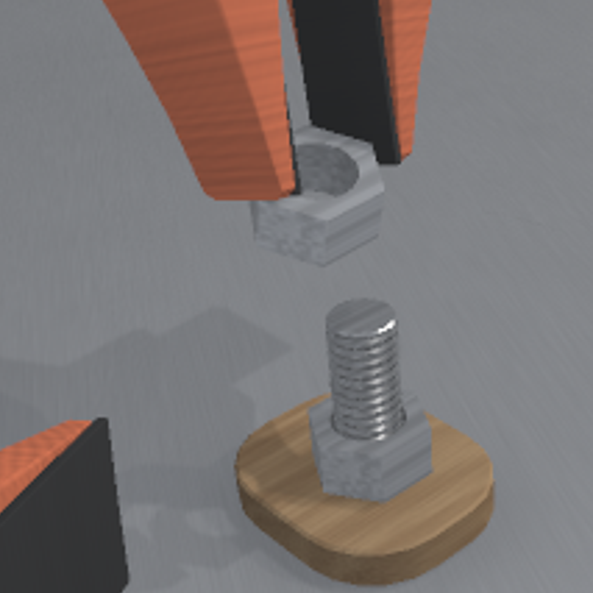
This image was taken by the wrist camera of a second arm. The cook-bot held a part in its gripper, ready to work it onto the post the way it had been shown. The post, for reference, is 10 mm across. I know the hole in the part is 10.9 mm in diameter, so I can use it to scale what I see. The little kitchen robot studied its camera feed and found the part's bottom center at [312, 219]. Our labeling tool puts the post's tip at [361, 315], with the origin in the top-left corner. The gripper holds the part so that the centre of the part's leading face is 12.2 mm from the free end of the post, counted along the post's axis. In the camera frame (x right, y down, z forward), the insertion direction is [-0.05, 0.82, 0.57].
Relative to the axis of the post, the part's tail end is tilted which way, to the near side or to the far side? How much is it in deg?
18 degrees to the near side
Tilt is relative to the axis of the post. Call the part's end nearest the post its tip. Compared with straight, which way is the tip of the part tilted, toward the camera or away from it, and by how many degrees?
Away from the camera, 18°
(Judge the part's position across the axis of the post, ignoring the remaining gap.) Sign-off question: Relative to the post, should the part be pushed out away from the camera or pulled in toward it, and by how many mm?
In toward the camera, 5.2 mm
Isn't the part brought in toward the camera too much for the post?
No
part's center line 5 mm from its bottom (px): [314, 191]
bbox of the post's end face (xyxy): [325, 297, 396, 334]
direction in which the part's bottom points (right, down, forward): [-0.22, 0.61, 0.76]
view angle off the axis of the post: 59 degrees
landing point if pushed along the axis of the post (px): [318, 299]
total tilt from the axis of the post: 19 degrees
